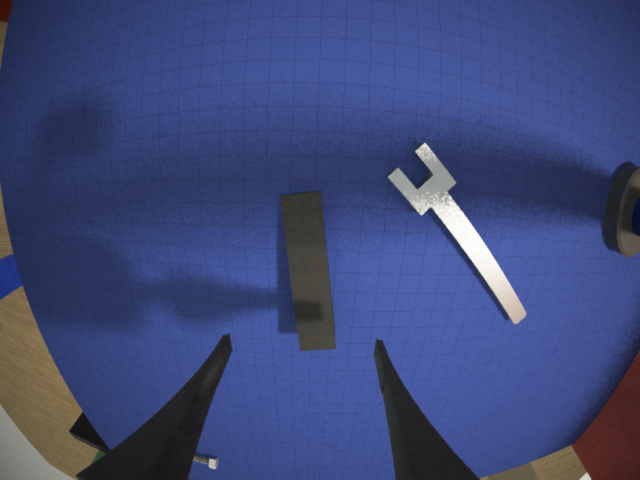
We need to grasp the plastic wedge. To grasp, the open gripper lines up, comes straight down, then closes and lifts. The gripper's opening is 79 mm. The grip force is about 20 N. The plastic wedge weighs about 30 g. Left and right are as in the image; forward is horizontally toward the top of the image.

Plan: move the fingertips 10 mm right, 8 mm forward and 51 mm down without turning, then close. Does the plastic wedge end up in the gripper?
Yes

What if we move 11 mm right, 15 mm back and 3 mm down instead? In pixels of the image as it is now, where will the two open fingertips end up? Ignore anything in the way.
(255, 359) and (390, 362)

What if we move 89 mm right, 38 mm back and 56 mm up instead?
(399, 468) and (529, 439)

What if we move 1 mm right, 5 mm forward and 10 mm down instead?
(236, 324) and (374, 329)

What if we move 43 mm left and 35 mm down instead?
(186, 304) and (299, 312)

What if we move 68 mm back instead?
(248, 415) and (363, 420)

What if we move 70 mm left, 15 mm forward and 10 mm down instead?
(132, 300) and (248, 312)

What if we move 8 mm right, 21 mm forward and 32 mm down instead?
(252, 283) and (383, 286)
